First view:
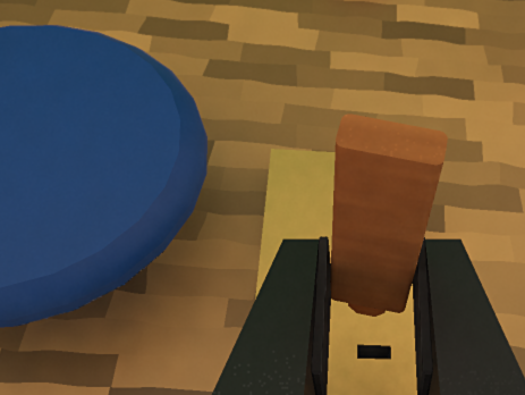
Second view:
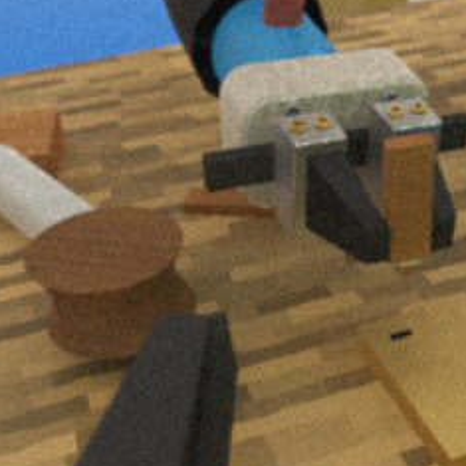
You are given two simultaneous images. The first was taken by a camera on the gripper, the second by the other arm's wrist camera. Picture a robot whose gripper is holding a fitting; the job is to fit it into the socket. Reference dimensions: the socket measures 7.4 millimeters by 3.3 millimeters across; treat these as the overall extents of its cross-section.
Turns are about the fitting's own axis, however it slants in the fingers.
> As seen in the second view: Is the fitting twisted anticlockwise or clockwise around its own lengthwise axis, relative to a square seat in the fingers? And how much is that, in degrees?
10° clockwise

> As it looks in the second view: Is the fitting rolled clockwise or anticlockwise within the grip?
clockwise

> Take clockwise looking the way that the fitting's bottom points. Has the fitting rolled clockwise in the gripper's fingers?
yes

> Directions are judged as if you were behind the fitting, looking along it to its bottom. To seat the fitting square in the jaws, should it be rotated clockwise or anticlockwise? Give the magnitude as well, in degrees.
10° anticlockwise
